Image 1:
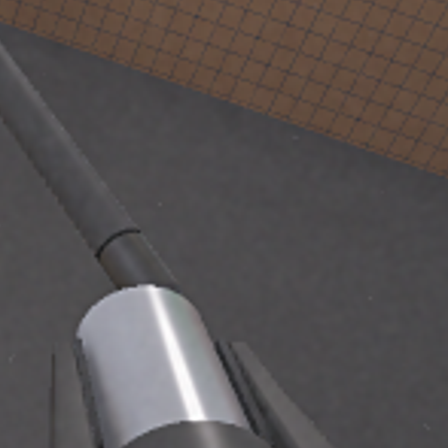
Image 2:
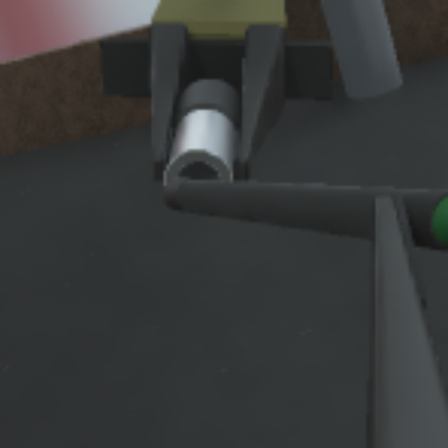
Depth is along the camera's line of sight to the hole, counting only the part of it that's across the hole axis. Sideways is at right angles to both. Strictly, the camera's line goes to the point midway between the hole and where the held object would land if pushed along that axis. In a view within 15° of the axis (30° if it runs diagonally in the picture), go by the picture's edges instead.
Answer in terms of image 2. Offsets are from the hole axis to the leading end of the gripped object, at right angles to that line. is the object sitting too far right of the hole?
no
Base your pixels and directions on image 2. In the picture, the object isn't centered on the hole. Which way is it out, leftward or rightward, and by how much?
Leftward, 5.3 mm
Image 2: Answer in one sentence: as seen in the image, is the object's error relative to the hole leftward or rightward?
Its error is leftward.
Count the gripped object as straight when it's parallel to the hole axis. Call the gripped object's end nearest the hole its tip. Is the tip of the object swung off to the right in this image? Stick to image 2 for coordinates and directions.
No.
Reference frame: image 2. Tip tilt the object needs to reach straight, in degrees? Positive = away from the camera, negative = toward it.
-27.6°
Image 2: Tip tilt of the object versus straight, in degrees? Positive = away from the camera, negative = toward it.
+27.6°
